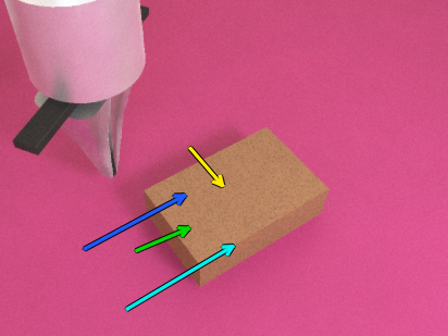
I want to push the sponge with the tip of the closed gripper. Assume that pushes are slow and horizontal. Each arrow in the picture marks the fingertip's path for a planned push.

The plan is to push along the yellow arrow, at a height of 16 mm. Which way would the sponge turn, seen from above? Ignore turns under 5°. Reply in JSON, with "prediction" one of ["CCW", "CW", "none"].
{"prediction": "none"}
